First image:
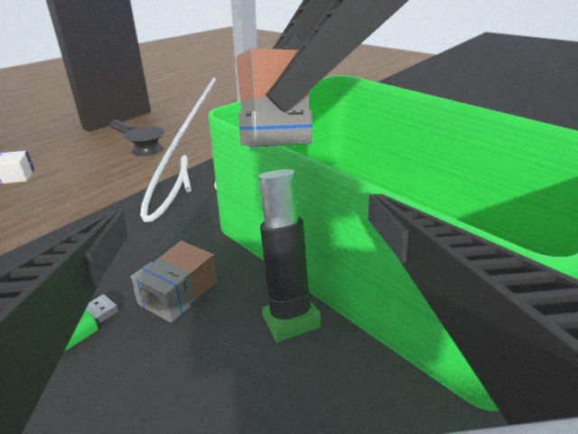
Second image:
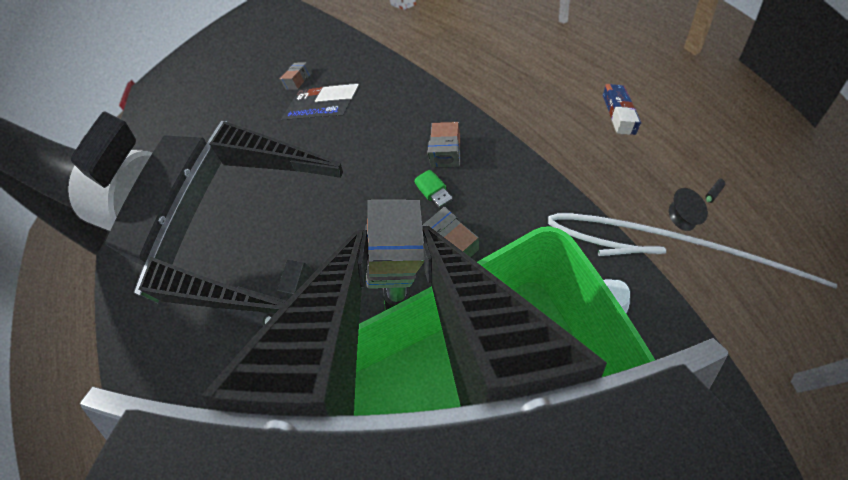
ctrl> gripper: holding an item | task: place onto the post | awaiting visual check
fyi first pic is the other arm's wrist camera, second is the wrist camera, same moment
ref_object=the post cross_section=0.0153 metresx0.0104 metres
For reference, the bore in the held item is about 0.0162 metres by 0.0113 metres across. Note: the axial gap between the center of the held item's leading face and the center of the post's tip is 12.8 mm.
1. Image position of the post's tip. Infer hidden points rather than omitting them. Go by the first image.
(276, 173)
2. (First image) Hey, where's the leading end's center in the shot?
(275, 144)
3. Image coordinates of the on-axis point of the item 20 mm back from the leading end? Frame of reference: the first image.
(273, 92)
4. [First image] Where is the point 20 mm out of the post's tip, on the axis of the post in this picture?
(271, 125)
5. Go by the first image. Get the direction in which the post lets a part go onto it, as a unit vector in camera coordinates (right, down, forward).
[0.09, 0.93, 0.37]
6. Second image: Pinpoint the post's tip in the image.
(395, 272)
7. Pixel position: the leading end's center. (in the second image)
(387, 261)
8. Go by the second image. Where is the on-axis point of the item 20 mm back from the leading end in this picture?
(391, 244)
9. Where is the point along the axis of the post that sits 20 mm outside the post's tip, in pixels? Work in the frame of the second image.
(393, 253)
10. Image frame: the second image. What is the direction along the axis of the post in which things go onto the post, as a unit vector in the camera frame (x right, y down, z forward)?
[-0.05, 0.47, 0.88]
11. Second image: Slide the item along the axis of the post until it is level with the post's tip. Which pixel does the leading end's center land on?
(389, 272)
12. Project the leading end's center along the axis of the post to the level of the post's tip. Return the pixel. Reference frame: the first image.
(278, 175)
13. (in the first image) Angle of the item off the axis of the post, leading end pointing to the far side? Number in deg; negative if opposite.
-9
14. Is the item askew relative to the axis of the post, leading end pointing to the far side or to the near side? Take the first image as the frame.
Near side
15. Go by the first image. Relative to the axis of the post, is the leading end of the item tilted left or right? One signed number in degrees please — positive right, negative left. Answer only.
-4
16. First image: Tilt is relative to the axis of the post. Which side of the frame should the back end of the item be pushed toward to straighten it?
Left
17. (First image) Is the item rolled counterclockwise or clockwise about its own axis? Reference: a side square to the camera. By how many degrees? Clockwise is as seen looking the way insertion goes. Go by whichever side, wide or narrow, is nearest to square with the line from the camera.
21° counterclockwise
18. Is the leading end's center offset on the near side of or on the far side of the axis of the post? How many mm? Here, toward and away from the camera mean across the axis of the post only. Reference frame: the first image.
2.7 mm to the near side
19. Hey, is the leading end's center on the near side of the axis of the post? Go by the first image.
Yes
